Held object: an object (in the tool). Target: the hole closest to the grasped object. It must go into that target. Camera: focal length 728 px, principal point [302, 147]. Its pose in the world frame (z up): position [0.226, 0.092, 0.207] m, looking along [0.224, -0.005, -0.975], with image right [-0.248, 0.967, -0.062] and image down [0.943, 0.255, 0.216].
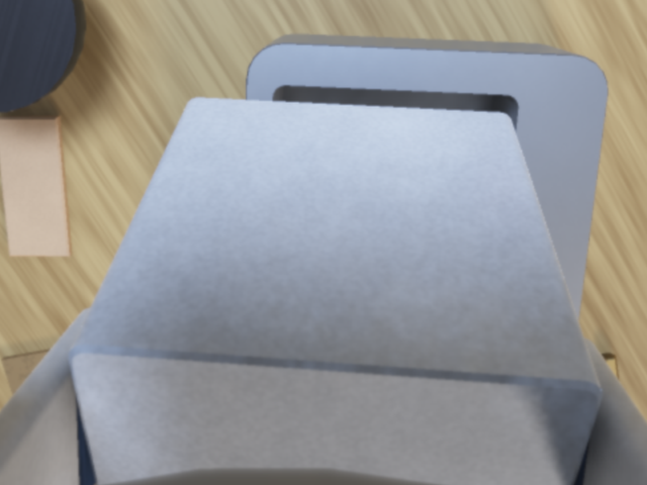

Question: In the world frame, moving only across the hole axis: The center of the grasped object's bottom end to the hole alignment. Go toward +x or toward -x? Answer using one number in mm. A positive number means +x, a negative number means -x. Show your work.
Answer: Move to the right ≈ 11.3 mm, along [-0.25, 0.97, 0.00]
Move toward the bottom of the picture ≈ 6.0 mm, along [0.97, 0.25, 0.00]
x: 11.3 × -0.25 + 6.0 × 0.97 = 3.0 mm
Final answer: 3.0
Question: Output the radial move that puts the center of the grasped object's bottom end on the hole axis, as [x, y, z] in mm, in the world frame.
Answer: [3.0, 12.4, 0.0]
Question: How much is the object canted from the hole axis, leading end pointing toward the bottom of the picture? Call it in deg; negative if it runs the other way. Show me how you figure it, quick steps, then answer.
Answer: Leading end at [342, 199]
50 mm back along its center line: [328, 418]
If it were straight, that would be at [339, 315]
The difference has a component of 113.9 px toward the bottom of the picture
At about 7.2 px/mm, that's 113.9 / 7.2 = 15.8 mm
Its back end leans asin(15.8 / 50) = 18° that way, so its leading end points toward the top of the picture
Final answer: -18
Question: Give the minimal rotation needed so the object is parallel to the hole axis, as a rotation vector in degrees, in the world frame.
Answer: [3, -18, 0]
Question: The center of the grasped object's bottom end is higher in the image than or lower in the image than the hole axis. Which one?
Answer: higher
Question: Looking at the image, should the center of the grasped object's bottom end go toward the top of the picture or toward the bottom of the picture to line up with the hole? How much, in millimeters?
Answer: down, 6.0 mm
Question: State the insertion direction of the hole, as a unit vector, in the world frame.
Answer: [0.00, 0.00, -1.00]
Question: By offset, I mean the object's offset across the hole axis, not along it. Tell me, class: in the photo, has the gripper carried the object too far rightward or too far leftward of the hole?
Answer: It has carried it too far leftward.
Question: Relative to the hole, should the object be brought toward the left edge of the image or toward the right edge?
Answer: It should be brought toward the right edge.
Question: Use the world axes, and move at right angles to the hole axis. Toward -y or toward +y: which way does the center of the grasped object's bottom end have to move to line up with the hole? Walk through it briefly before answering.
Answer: Move to the right ≈ 11.3 mm, along [-0.25, 0.97, 0.00]
Move toward the bottom of the picture ≈ 6.0 mm, along [0.97, 0.25, 0.00]
y: 11.3 × 0.97 + 6.0 × 0.25 = 12.5 mm
Final answer: +y
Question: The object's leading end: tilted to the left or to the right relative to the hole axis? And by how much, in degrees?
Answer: right, 1 degree
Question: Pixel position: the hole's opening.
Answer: [389, 175]
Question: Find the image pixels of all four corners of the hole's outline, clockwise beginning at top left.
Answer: [272, 84], [519, 95], [502, 263], [268, 250]
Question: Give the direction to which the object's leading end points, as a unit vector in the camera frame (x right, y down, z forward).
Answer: [0.08, -0.51, 0.85]
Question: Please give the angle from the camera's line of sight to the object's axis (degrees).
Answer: 35 degrees
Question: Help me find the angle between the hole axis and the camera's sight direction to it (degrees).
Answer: 15 degrees
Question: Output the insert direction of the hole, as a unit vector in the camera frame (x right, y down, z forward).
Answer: [0.06, -0.22, 0.97]
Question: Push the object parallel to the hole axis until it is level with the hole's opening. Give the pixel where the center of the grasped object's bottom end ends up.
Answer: [344, 151]
